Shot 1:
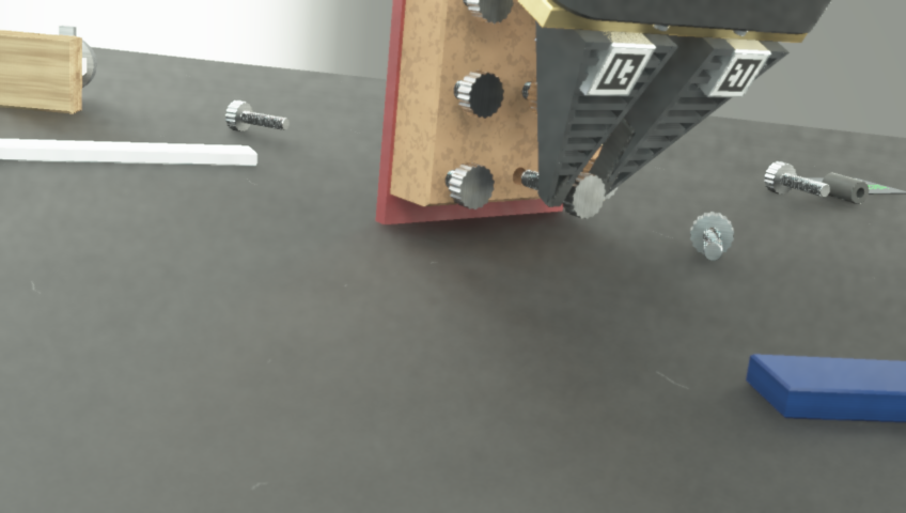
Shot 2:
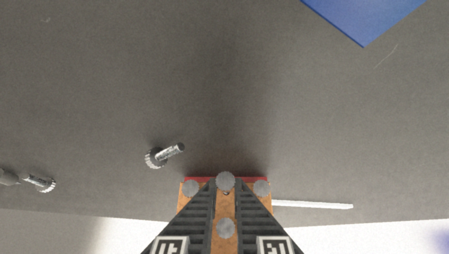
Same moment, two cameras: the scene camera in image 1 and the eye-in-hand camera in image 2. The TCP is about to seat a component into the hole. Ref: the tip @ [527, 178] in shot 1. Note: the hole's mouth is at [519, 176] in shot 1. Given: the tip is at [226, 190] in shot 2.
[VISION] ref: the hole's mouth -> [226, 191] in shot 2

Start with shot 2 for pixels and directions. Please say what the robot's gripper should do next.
It's lined up and straight, so push it straight in.
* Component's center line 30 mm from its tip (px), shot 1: [589, 197]
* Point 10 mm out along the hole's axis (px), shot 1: [539, 182]
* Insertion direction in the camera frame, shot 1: [-0.61, -0.25, 0.75]
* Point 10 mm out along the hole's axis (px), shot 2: [226, 188]
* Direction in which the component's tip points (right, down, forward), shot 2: [0.00, 0.50, 0.87]
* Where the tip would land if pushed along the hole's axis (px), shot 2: [226, 191]
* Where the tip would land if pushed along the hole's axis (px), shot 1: [519, 175]
